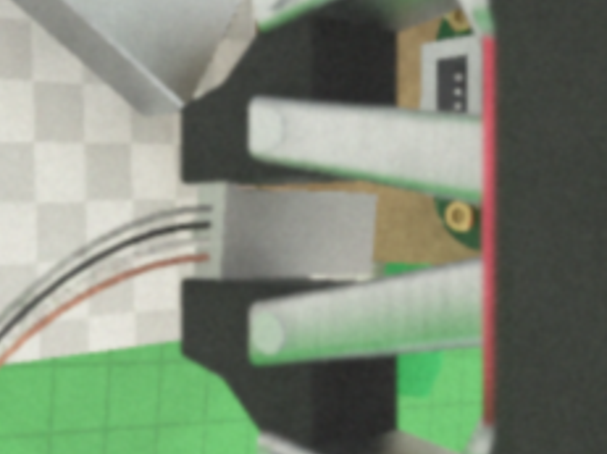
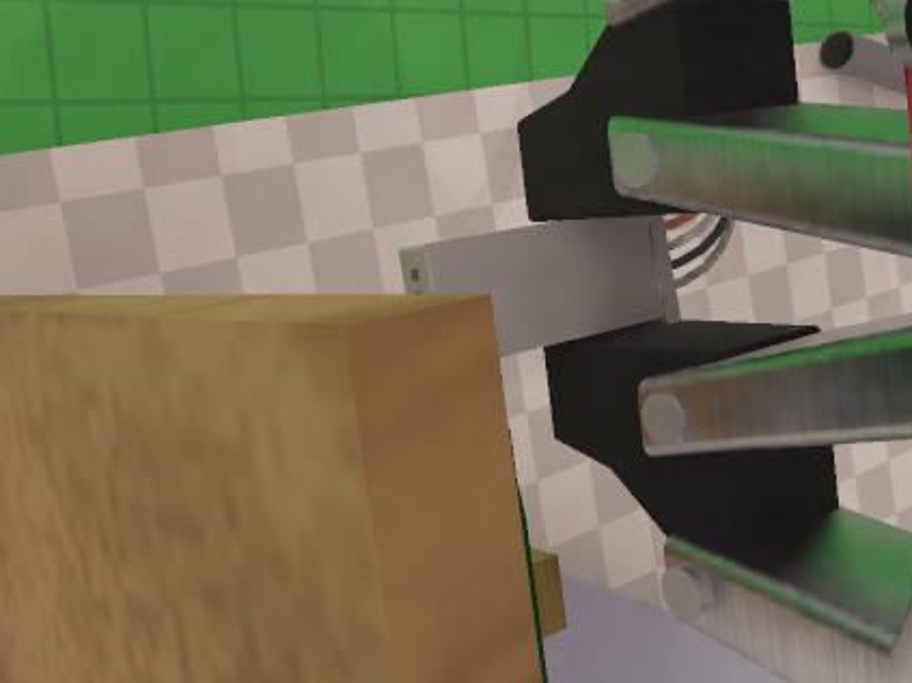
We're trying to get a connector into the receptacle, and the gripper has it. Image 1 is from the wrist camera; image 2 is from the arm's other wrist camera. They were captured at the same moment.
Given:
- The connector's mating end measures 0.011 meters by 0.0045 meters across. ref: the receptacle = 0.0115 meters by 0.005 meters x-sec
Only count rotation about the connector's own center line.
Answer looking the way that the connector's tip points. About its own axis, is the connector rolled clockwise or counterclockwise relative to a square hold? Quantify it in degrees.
Clockwise, 5°
